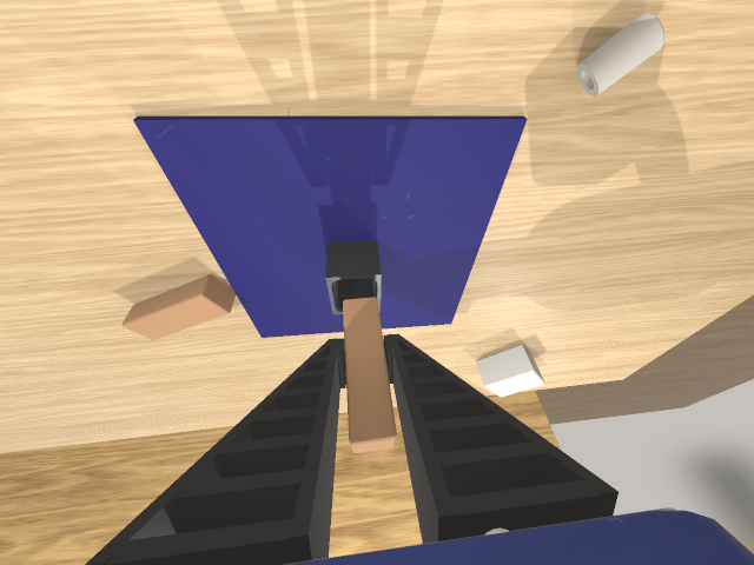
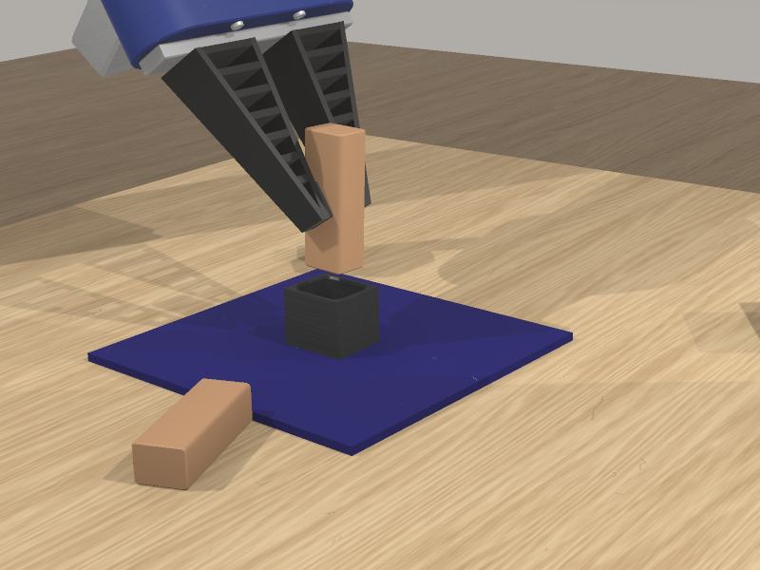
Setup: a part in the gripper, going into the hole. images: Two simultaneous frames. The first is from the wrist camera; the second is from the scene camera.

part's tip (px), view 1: (360, 310)
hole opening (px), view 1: (355, 296)
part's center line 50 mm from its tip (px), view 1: (372, 429)
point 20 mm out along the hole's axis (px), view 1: (356, 332)
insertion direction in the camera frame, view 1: [-0.11, -0.75, 0.66]
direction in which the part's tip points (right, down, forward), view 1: [-0.14, -0.76, 0.64]
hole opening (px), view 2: (331, 287)
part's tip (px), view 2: (334, 266)
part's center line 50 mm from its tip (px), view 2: (335, 141)
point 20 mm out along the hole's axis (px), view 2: (329, 238)
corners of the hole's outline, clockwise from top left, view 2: (292, 287), (325, 275), (369, 286), (336, 299)
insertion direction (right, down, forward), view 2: [0.02, 0.95, 0.31]
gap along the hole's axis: 8.2 mm
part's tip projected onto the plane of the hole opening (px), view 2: (334, 285)
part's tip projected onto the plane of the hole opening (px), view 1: (359, 296)
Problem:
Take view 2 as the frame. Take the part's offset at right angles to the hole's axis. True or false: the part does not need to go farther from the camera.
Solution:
True
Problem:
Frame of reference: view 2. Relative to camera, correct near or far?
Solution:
Near
